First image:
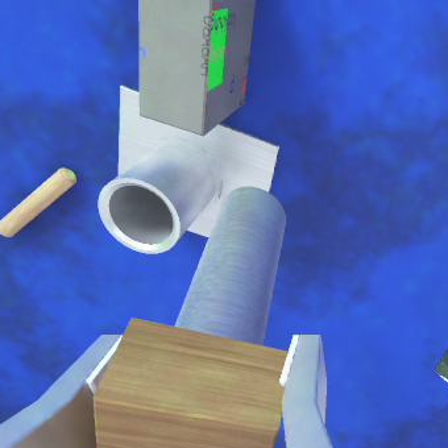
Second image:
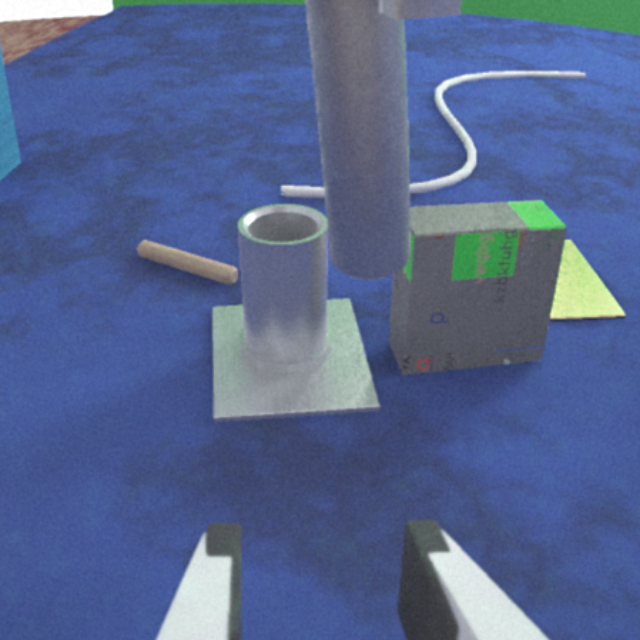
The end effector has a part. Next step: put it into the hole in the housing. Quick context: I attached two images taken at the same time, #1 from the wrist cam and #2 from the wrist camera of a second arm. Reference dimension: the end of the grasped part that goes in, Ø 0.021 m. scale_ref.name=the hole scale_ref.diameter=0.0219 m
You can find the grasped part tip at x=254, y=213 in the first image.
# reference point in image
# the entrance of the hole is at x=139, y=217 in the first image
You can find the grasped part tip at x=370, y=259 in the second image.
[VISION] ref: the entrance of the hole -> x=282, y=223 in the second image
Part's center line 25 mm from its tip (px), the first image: x=243, y=254
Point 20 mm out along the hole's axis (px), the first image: x=114, y=241
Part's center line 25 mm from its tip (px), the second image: x=366, y=177
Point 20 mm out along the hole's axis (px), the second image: x=281, y=163
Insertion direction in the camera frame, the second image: [0.04, 0.81, 0.59]
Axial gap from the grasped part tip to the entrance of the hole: 7.7 mm
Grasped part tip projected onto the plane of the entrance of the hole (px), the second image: x=369, y=285
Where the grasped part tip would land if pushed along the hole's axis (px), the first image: x=260, y=205
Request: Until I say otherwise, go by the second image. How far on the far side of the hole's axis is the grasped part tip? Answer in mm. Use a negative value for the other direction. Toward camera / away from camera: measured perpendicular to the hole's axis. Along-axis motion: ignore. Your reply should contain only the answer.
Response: -36.2
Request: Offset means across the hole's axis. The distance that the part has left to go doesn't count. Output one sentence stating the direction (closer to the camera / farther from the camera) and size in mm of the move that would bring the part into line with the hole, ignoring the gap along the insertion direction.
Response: Move it 36.2 mm farther from the camera.
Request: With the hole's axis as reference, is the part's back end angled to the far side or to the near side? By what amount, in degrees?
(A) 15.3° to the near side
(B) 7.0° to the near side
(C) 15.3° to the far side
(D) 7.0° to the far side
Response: B
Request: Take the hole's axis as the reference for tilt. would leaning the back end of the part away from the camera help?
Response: yes
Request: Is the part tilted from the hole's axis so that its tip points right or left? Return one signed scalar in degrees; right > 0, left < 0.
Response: 4.5
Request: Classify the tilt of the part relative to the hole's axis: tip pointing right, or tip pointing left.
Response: Right
